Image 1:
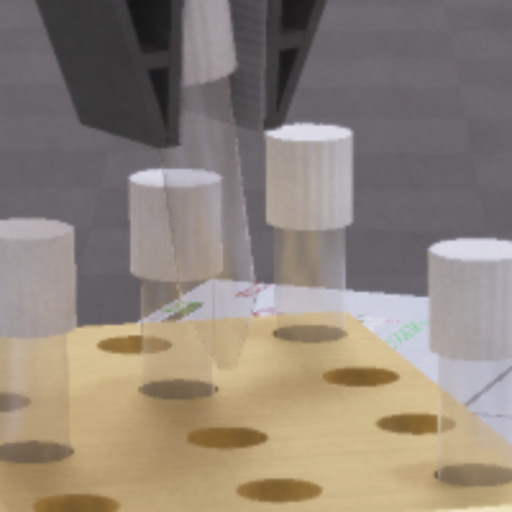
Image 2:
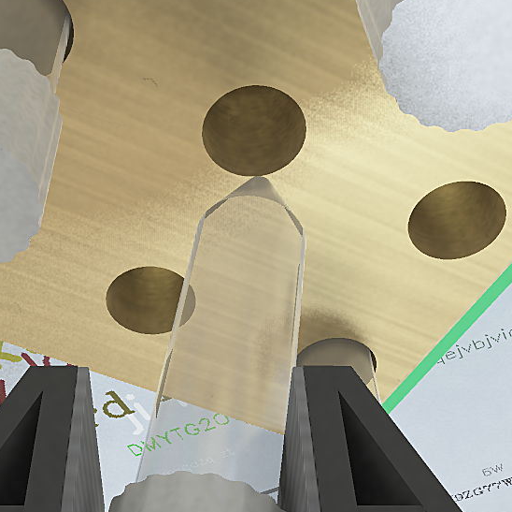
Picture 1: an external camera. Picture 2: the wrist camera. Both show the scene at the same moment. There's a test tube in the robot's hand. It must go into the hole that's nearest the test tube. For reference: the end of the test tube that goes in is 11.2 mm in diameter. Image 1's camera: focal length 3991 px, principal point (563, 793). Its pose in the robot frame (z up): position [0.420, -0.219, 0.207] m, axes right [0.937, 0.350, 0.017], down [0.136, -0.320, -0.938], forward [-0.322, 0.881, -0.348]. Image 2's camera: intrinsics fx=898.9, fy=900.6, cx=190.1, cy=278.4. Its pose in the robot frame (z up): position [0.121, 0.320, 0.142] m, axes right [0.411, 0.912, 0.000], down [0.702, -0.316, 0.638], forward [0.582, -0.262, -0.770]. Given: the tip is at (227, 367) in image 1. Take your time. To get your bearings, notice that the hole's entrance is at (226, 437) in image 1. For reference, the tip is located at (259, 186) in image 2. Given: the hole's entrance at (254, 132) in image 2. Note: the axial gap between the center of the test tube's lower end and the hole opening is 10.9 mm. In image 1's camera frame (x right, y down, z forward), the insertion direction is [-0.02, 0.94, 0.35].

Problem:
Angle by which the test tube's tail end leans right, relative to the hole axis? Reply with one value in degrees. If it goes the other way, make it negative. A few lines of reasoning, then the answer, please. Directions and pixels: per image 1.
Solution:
Tip at (227, 367)
30 mm back along its center line: (201, 172)
If it were straight, that would be at (225, 165)
The difference has a component of 23.8 px left
At about 6.92 px/mm, that's 23.8 / 6.92 = 3.4 mm
Its tail end leans asin(3.4 / 30) = 7° that way, so its tip points right
=> -7
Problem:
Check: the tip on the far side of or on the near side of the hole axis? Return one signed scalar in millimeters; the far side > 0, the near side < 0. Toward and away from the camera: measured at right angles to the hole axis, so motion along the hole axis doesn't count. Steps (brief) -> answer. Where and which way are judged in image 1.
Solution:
Image 1: tip at (227, 367), hole at (226, 437)
Image 2: tip at (259, 186), hole at (254, 132)
Let g be the gap along the axis, d the offset away from image 1's camera, and s the offset to the right in image 1
s ≈ 0.3 mm
In image 1 it looks 10.4 mm out along the axis: 0.96 g + 0.26 d = 10.4
In image 2 it looks 0.0 mm across the axis (right is positive): 0.75 d + 0.66 s = 0.0
Solving: g = 10.9 mm, d = -0.3 mm
=> -0.3
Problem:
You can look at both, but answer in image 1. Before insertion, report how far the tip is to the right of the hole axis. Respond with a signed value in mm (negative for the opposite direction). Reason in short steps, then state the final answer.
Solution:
Tip at (227, 367), hole at (226, 437)
Gap along the axis ≈ 10.9 mm
Pushed straight in, it lands at (228, 438)
Its miss has a component of 1.8 px right
Scale that way ≈ 6.73 px/mm
Offset = 1.8 / 6.73 = 0.3 mm
=> 0.3
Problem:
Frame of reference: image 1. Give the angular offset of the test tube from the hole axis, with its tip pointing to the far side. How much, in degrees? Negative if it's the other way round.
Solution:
6
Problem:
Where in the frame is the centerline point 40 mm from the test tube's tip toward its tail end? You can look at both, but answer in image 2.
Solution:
(211, 478)
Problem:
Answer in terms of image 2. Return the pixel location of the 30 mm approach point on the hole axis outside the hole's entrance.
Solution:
(271, 298)
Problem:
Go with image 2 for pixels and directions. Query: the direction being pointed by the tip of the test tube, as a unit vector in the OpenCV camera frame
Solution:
[0.15, -0.63, 0.76]
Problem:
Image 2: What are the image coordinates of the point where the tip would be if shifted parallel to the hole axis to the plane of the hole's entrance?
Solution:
(253, 135)
